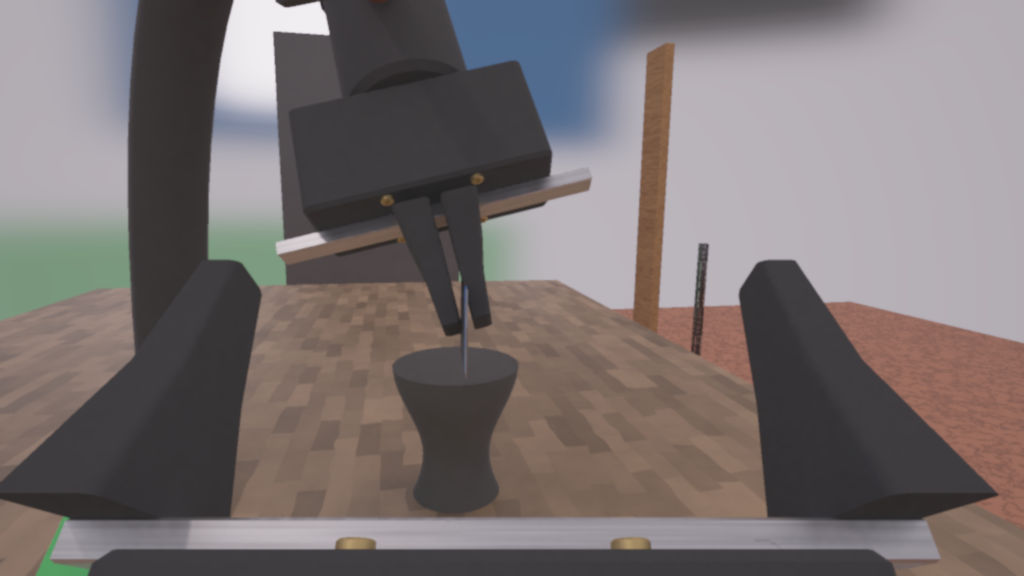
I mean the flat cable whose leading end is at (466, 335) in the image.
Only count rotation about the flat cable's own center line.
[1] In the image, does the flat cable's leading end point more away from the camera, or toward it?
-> Toward
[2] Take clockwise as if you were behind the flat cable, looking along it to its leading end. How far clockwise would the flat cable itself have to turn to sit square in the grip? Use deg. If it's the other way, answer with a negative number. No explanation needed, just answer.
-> 15
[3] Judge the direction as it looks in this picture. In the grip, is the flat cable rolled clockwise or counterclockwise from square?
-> Clockwise
